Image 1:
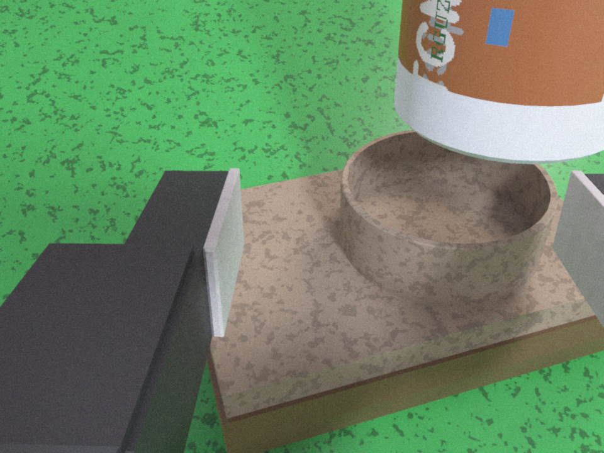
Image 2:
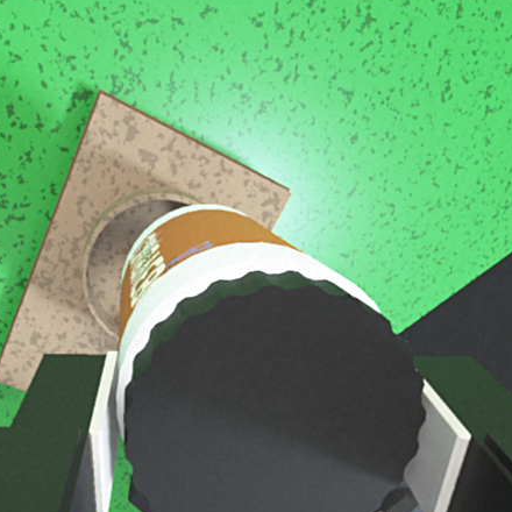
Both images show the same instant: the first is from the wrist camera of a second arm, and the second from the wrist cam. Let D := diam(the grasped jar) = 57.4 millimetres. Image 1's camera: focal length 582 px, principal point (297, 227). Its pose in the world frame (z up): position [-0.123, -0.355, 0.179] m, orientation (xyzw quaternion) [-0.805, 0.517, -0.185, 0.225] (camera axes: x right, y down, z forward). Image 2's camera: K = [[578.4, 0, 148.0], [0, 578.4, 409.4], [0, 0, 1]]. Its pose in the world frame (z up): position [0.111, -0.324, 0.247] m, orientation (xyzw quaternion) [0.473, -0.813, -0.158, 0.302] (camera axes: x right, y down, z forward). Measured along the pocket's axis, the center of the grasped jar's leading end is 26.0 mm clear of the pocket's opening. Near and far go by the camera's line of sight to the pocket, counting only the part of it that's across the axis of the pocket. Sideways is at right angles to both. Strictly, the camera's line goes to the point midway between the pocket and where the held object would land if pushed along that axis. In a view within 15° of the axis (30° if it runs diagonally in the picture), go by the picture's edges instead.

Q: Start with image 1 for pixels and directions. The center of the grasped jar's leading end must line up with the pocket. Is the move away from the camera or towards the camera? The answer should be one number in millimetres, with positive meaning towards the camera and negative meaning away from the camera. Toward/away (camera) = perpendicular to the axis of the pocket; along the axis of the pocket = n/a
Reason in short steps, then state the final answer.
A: Image 1: leading end at (503, 112), pocket at (446, 179)
Image 2: leading end at (201, 289), pocket at (161, 278)
Let g be the gap along the axis, d the offset away from image 1's camera, and s the offset to the right in image 1
s ≈ 12.0 mm
In image 1 it looks 19.3 mm out along the axis: 0.83 g + 0.55 d - 0.02 s = 19.3
In image 2 it looks 8.1 mm out along the axis: 0.26 g - 0.95 d - 0.19 s = 8.1
Solving: g = 26.1 mm, d = -3.8 mm
Answer: -3.8
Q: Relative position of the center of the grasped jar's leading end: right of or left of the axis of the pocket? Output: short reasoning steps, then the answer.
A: Leading end at (503, 112), pocket at (446, 179)
Gap along the axis ≈ 26.0 mm
Pushed straight in, it lands at (486, 193)
Its miss has a component of 42.0 px right
Scale that way ≈ 3.51 px/mm
Offset = 42.0 / 3.51 = 12.0 mm
Answer: right
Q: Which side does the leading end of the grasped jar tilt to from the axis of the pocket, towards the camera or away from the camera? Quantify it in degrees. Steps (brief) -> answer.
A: If it were straight, the grasped jar would be seen about 63° from end-on
It's seen about 66° from end-on
Its tail end leans 66 - 63 = 3° away from the camera, so its leading end points towards the camera
Answer: towards, 3°
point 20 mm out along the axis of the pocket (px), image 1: (455, 120)
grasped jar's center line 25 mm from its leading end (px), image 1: (523, 15)
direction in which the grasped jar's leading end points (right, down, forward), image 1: [0.02, 0.81, 0.59]
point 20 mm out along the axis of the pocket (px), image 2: (165, 292)
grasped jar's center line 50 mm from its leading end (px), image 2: (223, 331)
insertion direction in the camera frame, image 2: [-0.06, -0.46, 0.89]
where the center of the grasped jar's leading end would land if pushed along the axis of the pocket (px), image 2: (192, 271)
